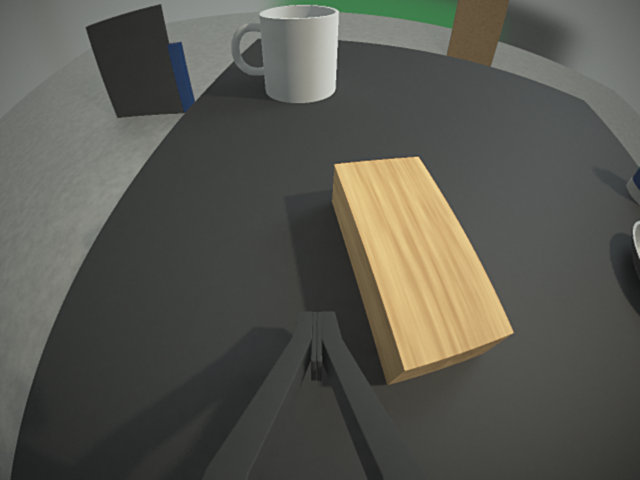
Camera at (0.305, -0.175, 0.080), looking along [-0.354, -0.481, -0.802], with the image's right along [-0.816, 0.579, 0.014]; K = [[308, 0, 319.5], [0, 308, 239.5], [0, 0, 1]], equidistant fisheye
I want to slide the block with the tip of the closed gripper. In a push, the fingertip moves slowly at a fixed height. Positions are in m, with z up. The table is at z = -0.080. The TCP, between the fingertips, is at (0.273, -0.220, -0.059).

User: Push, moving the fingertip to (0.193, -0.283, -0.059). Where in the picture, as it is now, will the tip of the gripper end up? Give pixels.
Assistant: (360, 180)

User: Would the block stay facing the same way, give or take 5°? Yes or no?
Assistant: No

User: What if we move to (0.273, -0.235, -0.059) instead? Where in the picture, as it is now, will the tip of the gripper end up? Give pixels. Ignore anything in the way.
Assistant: (299, 298)

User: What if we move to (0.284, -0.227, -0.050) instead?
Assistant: (288, 314)

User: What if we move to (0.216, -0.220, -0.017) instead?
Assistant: (423, 213)

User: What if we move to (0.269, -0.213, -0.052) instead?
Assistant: (331, 322)
